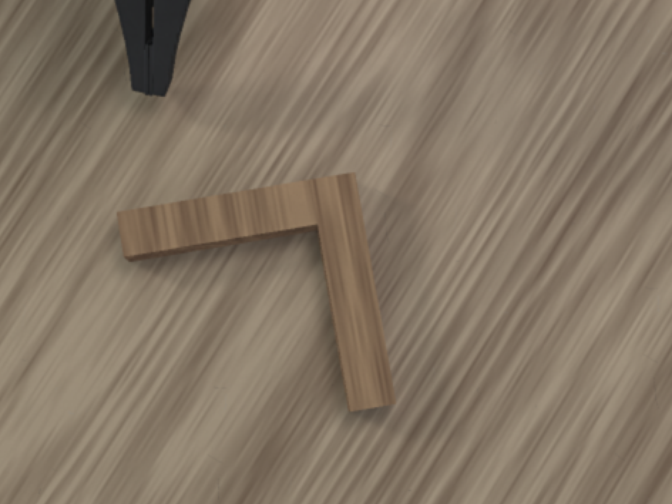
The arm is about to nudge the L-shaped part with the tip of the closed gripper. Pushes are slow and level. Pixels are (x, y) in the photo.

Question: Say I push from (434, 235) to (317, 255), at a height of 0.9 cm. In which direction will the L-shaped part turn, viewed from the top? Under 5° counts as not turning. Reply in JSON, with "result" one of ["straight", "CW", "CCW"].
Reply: {"result": "straight"}
